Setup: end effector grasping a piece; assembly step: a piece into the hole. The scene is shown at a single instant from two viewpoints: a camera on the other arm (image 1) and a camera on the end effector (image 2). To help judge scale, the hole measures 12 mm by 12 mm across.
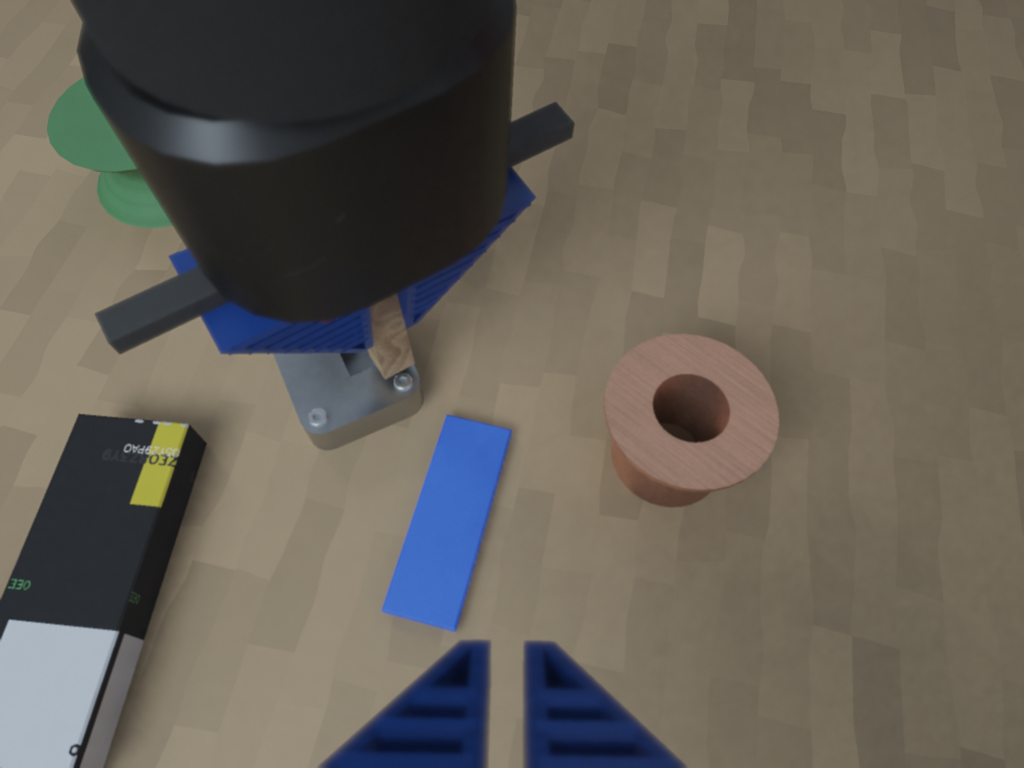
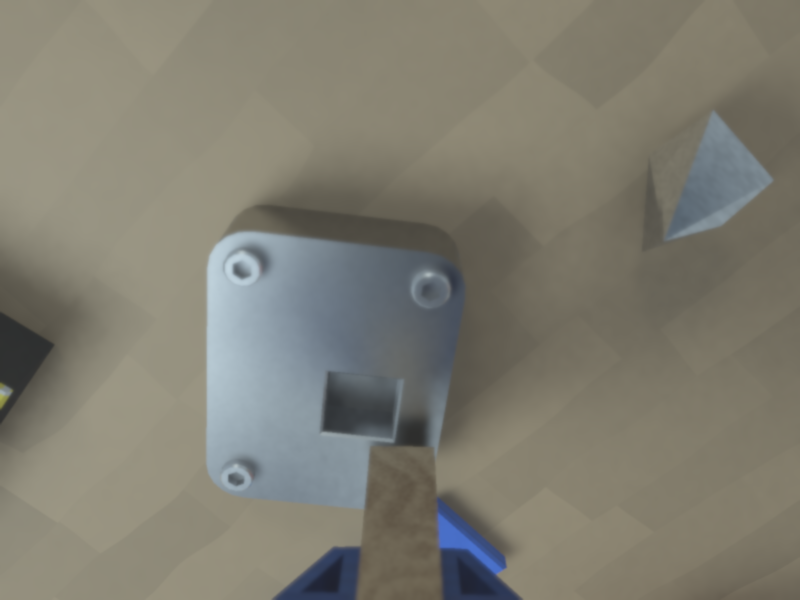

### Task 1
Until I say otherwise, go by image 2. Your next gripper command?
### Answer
Turn the piece 6 deg clockwise, as seen from its back end. Shift the piece 0.0073 m left and 0.0096 m closer to the camera. Then push it straight in.
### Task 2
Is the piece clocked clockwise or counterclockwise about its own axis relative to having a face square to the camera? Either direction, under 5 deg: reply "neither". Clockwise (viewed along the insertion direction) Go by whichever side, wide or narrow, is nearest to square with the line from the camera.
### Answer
neither
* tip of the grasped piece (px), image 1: x=392, y=359
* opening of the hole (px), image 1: x=360, y=353
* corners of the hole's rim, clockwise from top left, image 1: x=336, y=346, x=371, y=332, x=384, y=361, x=349, y=375
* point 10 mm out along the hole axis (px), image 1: x=354, y=337
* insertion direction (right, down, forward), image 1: [-0.01, 0.47, 0.88]
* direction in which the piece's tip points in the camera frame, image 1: [0.02, 0.49, 0.87]
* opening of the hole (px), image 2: x=360, y=407
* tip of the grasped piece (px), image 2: x=401, y=472
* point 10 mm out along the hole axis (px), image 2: x=357, y=445
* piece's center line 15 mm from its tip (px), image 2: x=400, y=537
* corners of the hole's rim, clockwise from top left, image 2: x=327, y=373, x=401, y=381, x=392, y=440, x=322, y=433
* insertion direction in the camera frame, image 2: [0.00, -0.43, 0.90]
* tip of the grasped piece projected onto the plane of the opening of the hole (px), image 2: x=401, y=456
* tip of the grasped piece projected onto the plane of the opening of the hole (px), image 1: x=394, y=366
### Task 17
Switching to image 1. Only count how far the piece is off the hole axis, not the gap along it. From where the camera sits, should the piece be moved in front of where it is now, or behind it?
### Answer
behind
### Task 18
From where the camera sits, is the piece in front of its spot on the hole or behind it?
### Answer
in front
